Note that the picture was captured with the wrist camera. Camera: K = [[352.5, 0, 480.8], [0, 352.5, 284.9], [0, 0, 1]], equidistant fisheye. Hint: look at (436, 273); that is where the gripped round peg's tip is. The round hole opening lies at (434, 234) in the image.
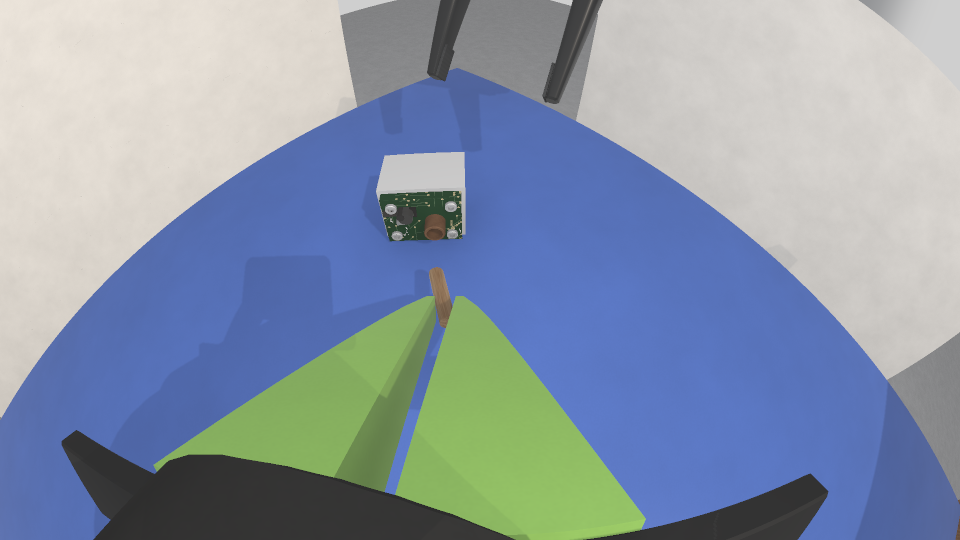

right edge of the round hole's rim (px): (442, 234)
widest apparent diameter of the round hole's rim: 16 px
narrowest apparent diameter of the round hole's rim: 11 px
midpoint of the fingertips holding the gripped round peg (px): (446, 308)
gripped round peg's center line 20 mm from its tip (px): (443, 301)
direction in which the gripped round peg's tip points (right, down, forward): [-0.24, -0.65, 0.72]
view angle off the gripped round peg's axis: 40°
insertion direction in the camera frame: [-0.05, -0.84, 0.54]
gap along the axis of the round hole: 25 mm
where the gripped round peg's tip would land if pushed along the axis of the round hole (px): (437, 233)
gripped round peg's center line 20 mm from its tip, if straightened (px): (435, 309)
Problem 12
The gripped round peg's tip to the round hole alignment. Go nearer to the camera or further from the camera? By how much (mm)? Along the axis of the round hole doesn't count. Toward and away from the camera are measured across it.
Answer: 0 mm
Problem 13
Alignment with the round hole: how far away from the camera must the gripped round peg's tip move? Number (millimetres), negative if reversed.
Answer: 0
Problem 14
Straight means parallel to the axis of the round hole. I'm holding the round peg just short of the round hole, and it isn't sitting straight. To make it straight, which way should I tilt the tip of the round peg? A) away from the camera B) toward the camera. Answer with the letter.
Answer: B
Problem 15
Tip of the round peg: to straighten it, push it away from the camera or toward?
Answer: Toward
